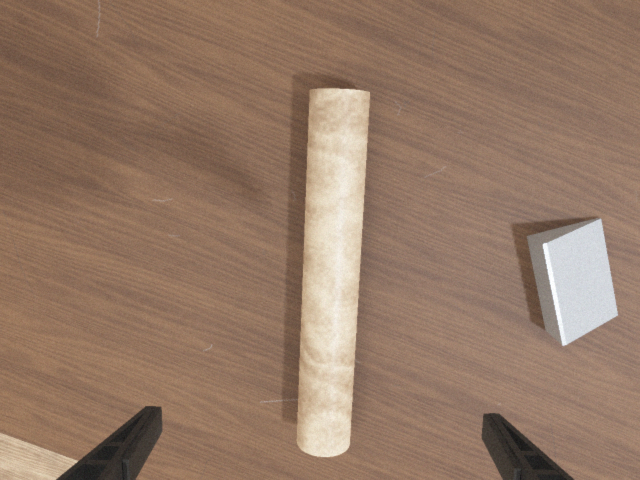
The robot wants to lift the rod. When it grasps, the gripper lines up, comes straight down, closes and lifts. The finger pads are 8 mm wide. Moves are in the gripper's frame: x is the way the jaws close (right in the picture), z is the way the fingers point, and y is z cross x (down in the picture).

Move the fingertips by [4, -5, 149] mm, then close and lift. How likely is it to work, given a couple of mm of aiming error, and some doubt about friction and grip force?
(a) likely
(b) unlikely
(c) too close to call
a
